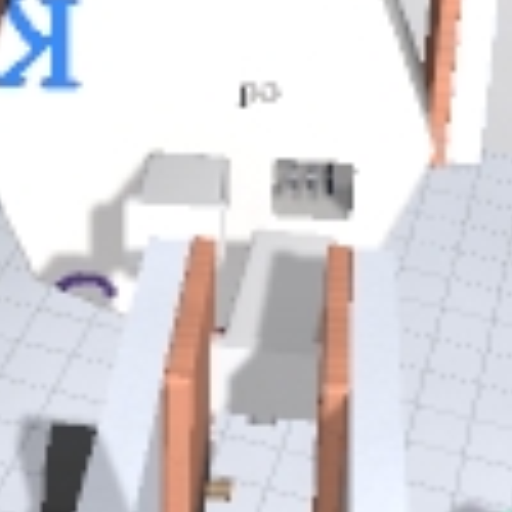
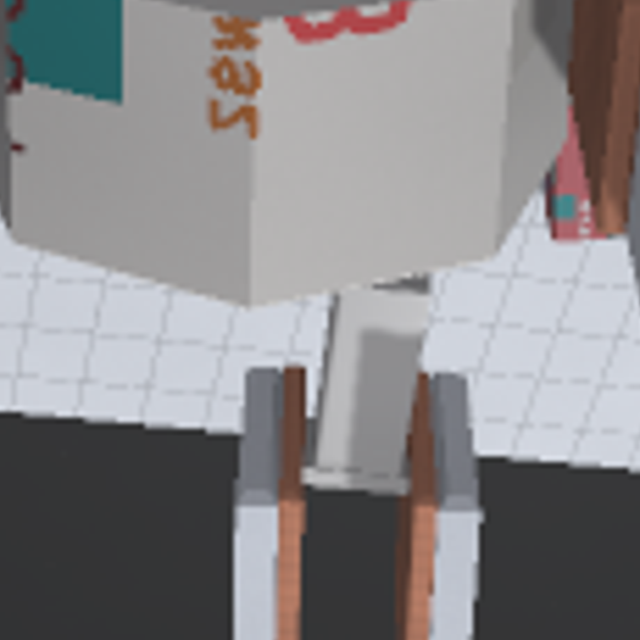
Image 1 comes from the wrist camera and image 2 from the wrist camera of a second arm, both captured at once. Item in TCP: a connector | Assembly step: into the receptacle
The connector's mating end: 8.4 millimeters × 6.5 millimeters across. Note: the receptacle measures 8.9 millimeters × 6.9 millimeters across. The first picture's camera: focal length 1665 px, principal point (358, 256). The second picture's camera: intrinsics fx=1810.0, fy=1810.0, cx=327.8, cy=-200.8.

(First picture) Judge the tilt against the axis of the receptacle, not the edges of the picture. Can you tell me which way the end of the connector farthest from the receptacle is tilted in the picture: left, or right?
Left
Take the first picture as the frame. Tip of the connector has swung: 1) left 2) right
2
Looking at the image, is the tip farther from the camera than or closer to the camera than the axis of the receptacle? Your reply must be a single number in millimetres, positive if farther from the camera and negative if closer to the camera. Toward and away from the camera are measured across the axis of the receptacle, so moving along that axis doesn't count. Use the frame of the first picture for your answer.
+0.7
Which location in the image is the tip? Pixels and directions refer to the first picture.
(294, 259)
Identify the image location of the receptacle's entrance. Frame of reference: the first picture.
(312, 190)
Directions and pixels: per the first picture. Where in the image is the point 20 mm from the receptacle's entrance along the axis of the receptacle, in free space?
(307, 271)
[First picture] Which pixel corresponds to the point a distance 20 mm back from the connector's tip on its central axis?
(268, 366)
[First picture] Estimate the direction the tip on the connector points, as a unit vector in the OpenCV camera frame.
[0.09, -0.48, 0.87]
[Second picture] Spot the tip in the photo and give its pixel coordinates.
(385, 265)
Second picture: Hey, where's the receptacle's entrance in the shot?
(409, 113)
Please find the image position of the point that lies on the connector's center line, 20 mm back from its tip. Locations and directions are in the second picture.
(358, 438)
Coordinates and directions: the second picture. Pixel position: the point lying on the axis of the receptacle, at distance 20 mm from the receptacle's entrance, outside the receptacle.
(399, 309)
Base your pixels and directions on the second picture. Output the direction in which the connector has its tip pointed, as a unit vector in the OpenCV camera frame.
[0.12, -0.92, -0.37]
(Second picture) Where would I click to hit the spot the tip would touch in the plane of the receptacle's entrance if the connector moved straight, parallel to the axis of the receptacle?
(393, 109)
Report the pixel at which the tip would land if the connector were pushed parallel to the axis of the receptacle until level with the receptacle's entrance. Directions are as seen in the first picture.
(299, 195)
